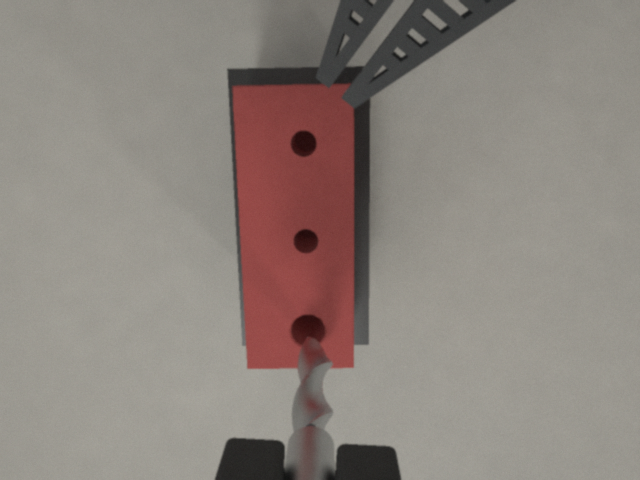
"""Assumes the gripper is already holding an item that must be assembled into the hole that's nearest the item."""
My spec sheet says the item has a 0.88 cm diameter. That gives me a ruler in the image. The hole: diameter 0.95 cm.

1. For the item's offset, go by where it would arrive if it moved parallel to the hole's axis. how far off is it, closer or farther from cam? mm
farther, 2.2 mm
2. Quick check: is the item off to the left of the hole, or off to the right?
It's off to the right.
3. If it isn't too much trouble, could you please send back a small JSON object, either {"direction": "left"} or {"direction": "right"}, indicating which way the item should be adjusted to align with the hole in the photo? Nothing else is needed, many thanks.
{"direction": "left"}
